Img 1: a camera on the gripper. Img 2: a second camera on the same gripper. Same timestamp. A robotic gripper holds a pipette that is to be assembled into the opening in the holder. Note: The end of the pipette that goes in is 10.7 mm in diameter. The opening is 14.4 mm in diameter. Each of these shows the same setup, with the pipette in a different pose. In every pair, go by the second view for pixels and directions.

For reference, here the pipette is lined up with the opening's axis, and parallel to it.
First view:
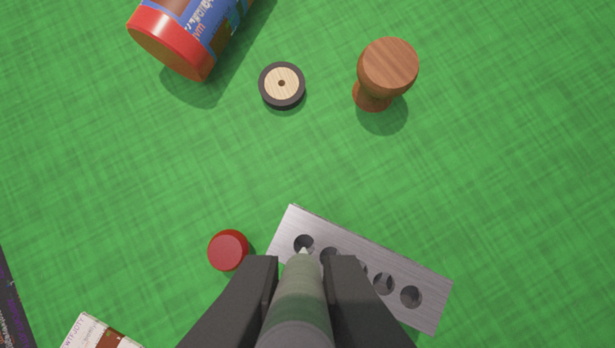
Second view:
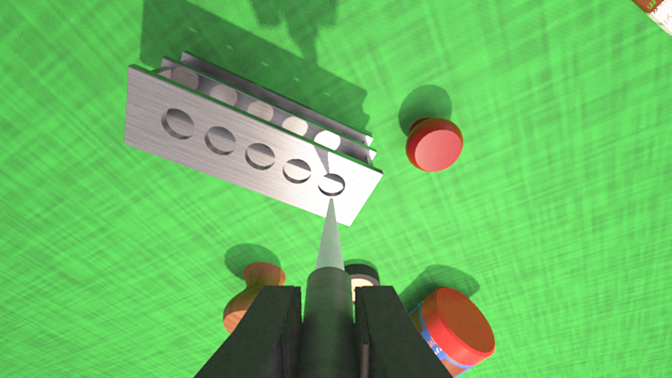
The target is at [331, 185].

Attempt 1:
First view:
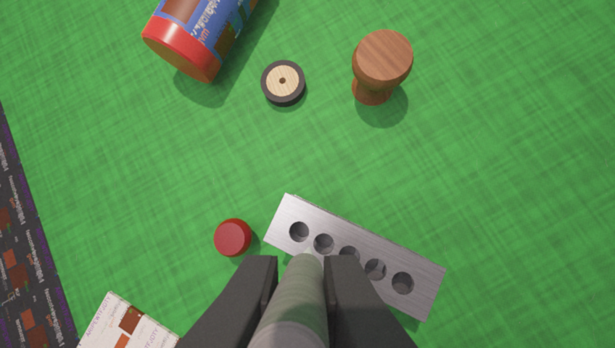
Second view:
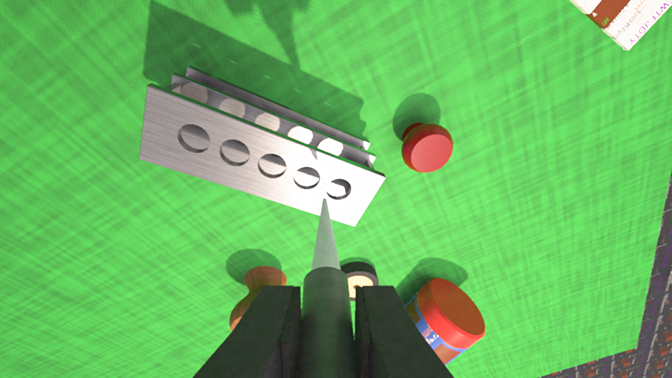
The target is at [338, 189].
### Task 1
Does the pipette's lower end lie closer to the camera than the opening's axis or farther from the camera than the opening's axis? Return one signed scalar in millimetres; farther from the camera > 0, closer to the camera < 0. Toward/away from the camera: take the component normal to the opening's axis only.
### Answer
-8
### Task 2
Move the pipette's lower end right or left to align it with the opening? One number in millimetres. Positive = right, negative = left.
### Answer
8
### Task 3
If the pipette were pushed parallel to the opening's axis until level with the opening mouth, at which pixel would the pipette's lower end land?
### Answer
[322, 178]
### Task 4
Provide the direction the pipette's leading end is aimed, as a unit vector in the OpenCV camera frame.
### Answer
[-0.04, -0.54, 0.84]

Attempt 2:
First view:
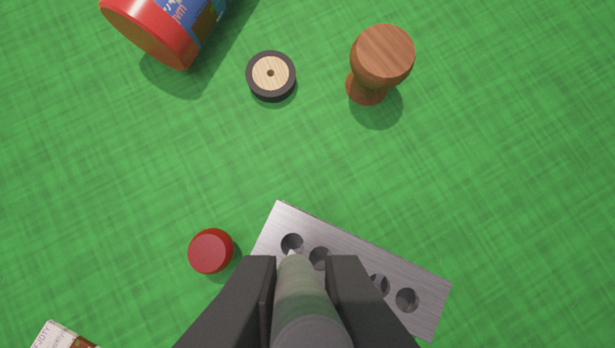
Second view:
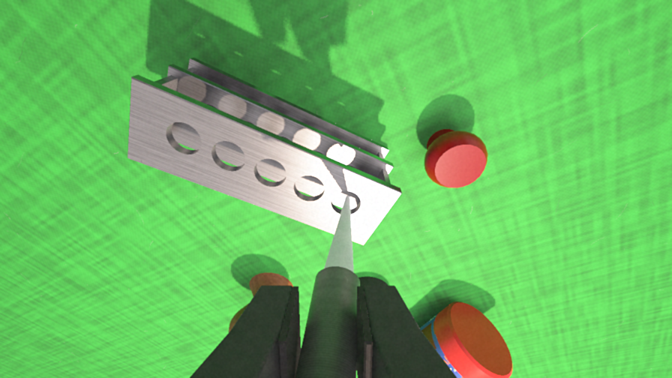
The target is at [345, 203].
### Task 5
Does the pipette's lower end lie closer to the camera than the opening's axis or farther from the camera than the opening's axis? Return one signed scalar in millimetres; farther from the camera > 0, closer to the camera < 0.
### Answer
-4
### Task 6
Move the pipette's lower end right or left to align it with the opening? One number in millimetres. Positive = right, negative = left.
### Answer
-1
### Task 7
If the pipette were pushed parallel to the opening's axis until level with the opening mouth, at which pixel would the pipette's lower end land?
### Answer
[347, 197]
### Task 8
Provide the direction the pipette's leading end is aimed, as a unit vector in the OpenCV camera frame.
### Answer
[0.11, -0.56, 0.82]

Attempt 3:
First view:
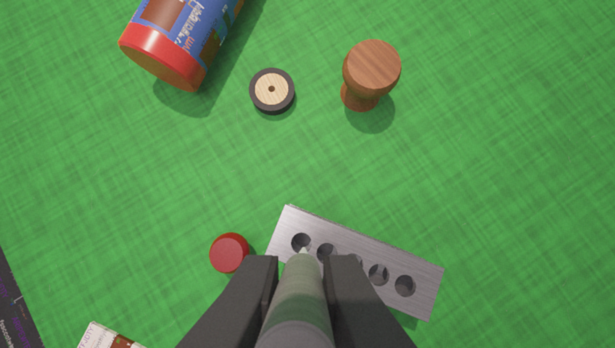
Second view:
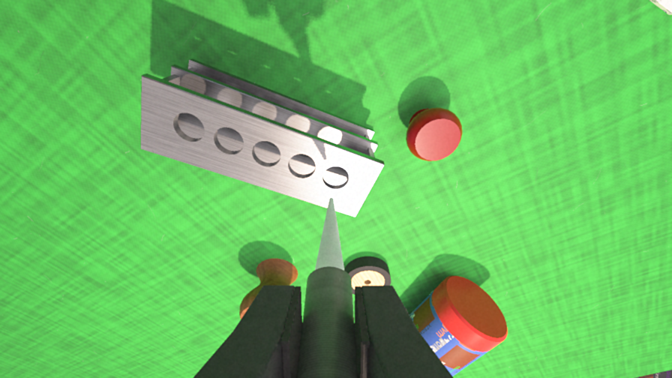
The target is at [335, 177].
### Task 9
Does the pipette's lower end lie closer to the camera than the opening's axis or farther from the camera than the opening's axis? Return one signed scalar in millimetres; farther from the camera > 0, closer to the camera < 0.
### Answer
0
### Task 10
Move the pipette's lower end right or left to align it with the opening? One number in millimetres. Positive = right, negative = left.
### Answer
2
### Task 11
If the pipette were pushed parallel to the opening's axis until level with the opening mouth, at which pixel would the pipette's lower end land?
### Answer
[331, 177]
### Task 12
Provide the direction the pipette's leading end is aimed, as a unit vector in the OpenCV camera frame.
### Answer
[0.00, -0.54, 0.84]
